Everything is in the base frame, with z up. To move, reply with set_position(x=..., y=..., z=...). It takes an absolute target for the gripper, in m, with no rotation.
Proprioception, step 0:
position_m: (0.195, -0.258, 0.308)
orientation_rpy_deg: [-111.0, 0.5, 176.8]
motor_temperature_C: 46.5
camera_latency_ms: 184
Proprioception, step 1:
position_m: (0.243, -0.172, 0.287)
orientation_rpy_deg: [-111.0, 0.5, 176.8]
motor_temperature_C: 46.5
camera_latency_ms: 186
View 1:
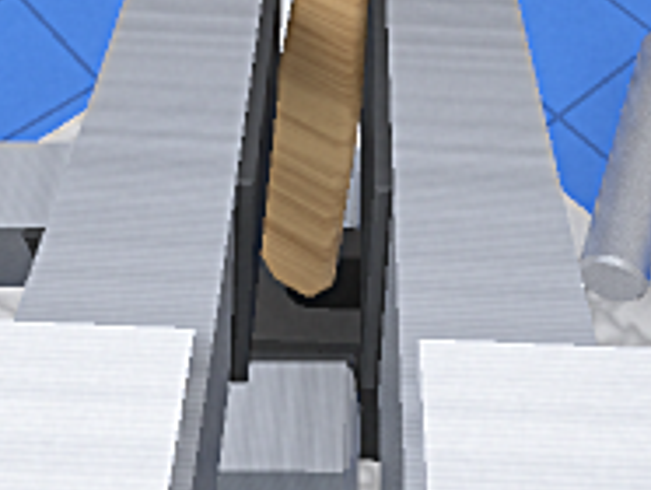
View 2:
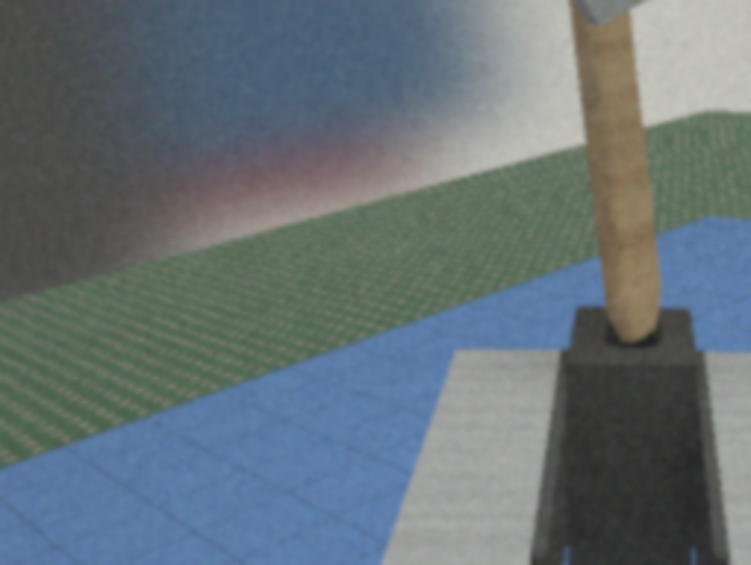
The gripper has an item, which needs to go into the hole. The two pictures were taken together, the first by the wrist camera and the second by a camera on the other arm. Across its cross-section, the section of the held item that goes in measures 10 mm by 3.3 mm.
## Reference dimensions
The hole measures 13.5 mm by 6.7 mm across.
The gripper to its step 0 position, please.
set_position(x=0.195, y=-0.258, z=0.308)
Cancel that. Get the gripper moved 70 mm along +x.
set_position(x=0.313, y=-0.172, z=0.287)
